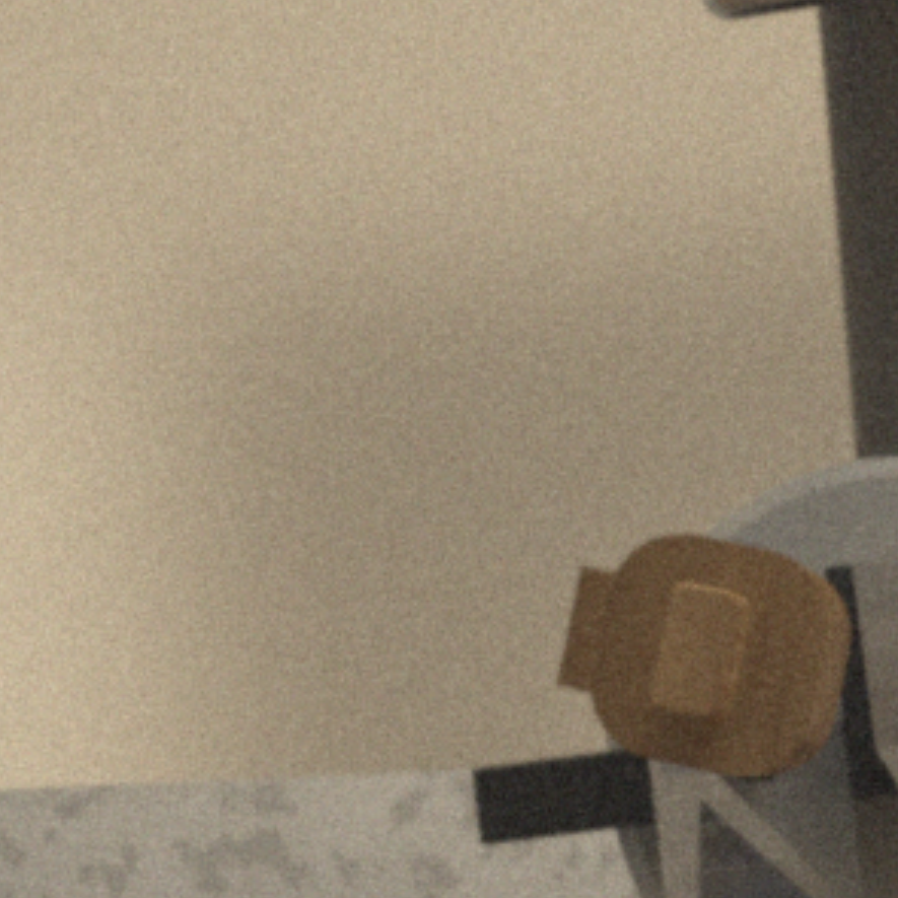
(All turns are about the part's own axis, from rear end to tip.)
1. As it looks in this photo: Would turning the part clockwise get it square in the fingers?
No
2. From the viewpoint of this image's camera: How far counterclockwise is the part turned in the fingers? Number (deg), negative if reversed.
-19
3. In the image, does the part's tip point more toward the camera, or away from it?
Toward
